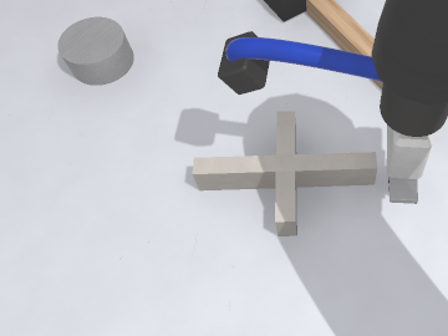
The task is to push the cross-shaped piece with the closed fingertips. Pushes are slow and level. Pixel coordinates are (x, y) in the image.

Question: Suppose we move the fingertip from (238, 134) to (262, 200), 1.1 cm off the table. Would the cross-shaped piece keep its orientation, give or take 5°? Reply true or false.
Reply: false
